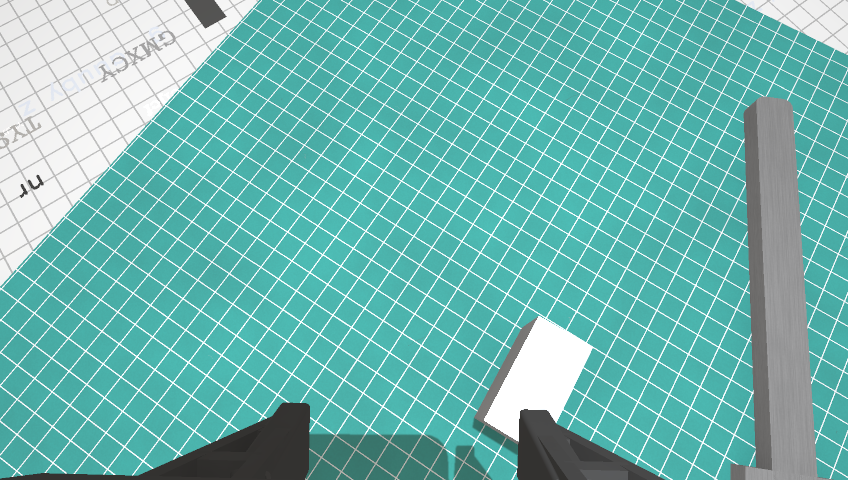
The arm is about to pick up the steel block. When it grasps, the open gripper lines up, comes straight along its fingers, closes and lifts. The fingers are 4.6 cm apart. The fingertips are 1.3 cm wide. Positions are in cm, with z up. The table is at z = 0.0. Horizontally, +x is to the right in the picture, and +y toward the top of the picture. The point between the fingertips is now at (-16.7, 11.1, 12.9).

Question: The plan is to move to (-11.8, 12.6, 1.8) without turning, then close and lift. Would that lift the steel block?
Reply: Yes

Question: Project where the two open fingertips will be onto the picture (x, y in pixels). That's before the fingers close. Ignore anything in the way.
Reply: (476, 382) and (582, 385)

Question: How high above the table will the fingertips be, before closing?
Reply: 1.8 cm
